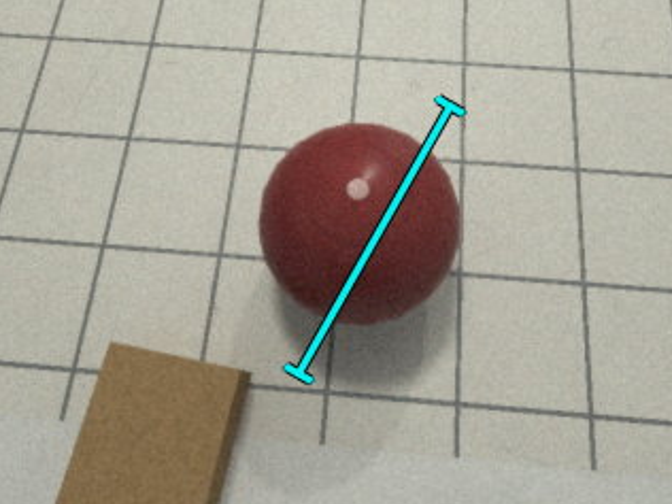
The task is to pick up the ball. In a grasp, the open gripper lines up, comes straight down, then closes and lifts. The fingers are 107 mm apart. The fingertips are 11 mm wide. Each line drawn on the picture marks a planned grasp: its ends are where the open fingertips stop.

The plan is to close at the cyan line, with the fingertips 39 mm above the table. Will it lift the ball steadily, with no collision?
Yes.
